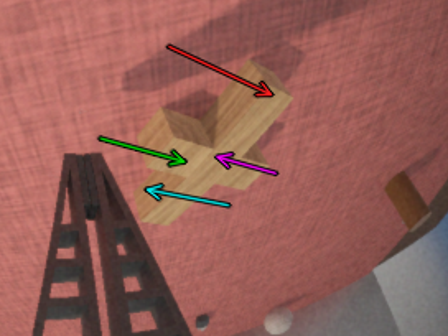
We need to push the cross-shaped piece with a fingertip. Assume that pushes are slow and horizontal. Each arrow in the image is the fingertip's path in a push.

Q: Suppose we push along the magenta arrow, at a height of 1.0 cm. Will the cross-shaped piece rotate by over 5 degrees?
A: No.
